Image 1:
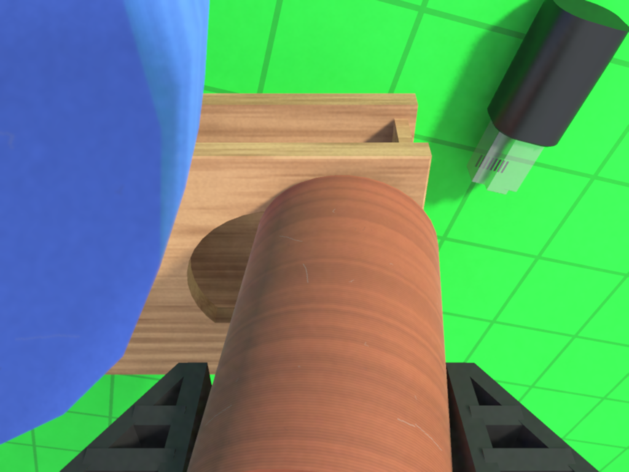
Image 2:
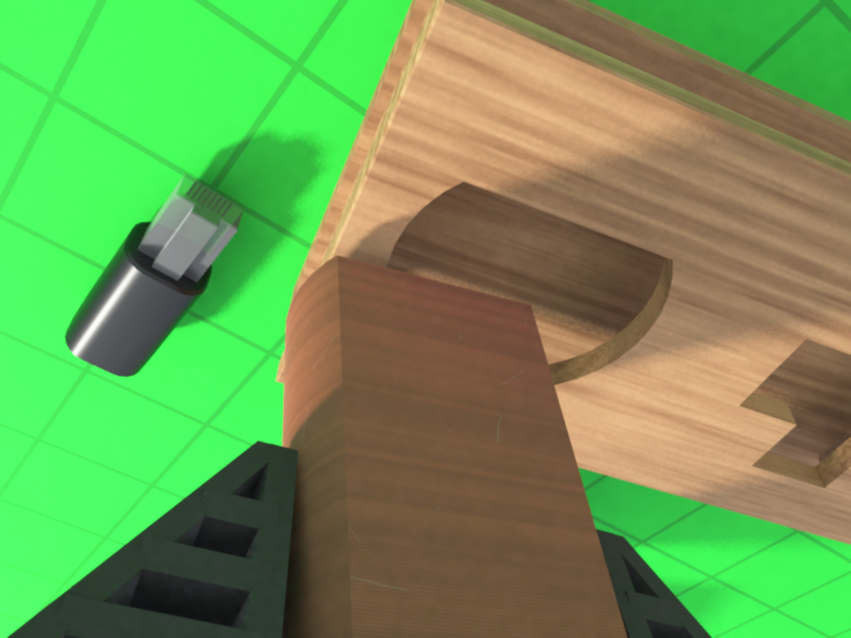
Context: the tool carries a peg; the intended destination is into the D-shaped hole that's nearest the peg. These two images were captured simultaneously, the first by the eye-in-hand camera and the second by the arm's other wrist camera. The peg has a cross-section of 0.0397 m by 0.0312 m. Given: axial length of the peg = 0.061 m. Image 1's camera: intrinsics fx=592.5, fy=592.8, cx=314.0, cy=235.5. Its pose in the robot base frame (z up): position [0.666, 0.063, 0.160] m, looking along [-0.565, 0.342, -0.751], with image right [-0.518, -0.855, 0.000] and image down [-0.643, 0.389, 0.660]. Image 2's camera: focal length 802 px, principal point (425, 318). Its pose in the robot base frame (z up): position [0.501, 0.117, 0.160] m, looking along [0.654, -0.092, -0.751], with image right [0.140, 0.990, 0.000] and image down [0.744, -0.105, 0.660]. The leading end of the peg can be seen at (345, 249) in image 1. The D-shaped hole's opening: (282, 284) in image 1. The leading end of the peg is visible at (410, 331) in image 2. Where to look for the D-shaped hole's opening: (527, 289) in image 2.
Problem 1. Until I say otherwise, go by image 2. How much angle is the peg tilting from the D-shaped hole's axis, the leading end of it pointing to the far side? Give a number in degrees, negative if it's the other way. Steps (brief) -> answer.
Leading end at (410, 331)
30 mm back along its center line: (430, 488)
If it were straight, that would be at (407, 483)
The difference has a component of 8.1 px to the far side
At about 4.62 px/mm, that's 8.1 / 4.62 = 1.8 mm
Its tail end leans asin(1.8 / 30) = 3° that way, so its leading end points to the near side
So: -3
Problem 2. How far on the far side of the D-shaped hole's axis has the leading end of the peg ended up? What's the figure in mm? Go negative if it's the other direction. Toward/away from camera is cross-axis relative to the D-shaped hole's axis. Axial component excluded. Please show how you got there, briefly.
Image 2: leading end at (410, 331), D-shaped hole at (527, 289)
Image 1: leading end at (345, 249), D-shaped hole at (282, 284)
Let g be the gap along the axis, d the offset away from image 2's camera, and s the offset to the right in image 2
s ≈ -19.0 mm
In image 2 it looks 3.8 mm out along the axis: 0.64 g + 0.76 d + 0.09 s = 3.8
In image 1 it looks -8.3 mm out along the axis: 0.72 g - 0.59 d + 0.37 s = -8.3
Solving: g = 2.5 mm, d = 5.2 mm
So: 5.2
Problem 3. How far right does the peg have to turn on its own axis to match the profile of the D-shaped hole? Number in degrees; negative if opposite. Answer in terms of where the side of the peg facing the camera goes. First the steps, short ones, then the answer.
Across its leading end, its midline runs from (291, 304) to (517, 356)
Matched to the D-shaped hole, that would run from (291, 304) to (517, 356)
So it's rolled about 0°
So: 0
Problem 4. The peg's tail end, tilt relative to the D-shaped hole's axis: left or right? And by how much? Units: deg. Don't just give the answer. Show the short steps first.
Leading end at (410, 331)
30 mm back along its center line: (430, 488)
If it were straight, that would be at (407, 483)
The difference has a component of 22.2 px right
At about 7.47 px/mm, that's 22.2 / 7.47 = 3.0 mm
Its tail end leans asin(3.0 / 30) = 6° that way, so its leading end points left
So: 6° right
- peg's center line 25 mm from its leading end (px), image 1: (335, 338)
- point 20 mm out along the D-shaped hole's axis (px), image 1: (278, 352)
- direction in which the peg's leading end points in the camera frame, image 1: [0.11, -0.65, 0.75]
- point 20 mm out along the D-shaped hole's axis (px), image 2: (541, 380)
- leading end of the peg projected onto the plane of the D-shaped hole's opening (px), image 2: (410, 321)
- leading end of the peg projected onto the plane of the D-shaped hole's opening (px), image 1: (345, 242)
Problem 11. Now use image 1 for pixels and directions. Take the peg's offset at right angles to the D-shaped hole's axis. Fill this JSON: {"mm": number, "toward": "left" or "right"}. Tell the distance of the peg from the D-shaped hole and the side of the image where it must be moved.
{"mm": 14.4, "toward": "left"}
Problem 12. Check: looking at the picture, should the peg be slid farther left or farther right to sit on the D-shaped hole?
Farther left
